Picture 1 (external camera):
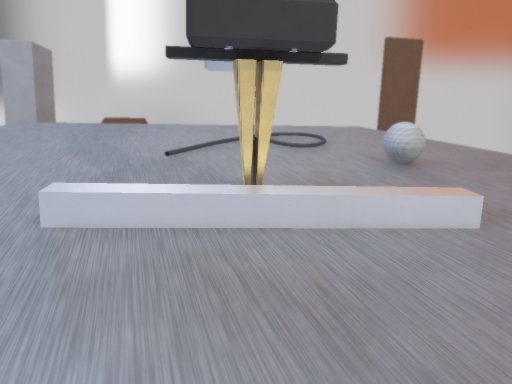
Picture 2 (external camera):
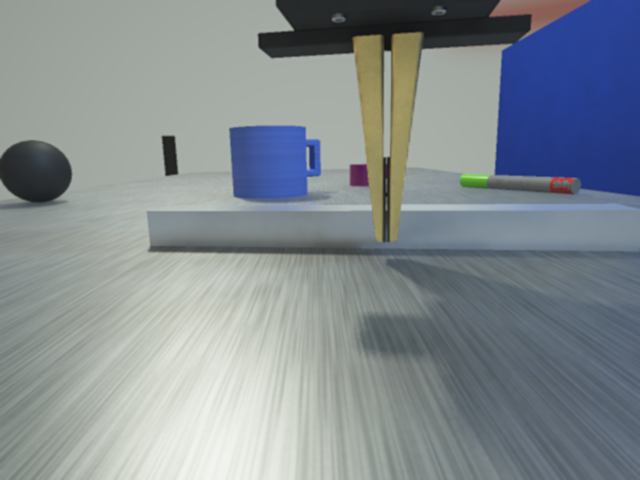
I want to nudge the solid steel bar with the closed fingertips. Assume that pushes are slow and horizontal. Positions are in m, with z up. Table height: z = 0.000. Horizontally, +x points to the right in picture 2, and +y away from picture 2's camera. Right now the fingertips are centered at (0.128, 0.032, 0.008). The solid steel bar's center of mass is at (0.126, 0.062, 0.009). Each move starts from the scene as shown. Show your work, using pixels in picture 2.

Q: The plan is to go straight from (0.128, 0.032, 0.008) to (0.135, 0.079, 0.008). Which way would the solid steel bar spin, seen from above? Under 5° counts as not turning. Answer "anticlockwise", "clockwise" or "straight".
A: Center of mass: (373, 225)
Path: (386, 239) to (386, 222)
Looking along the push, its line passes 0.006 m right of the center of mass.
Pushing on the right turns it counterclockwise.
Answer: anticlockwise

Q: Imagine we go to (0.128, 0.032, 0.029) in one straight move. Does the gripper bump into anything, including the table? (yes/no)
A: Path of the gripper's tip: (386, 239) to (386, 190)
Height above the table: 0.008 m to 0.029 m
Nothing is in the way.
Answer: no

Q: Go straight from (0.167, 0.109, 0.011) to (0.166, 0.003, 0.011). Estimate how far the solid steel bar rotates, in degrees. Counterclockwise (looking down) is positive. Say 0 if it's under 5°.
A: Center of mass: (373, 225)
Path: (431, 208) to (500, 245)
Looking along the push, its line passes 0.040 m left of the center of mass.
Pushing on the left turns it clockwise.
Answer: -32
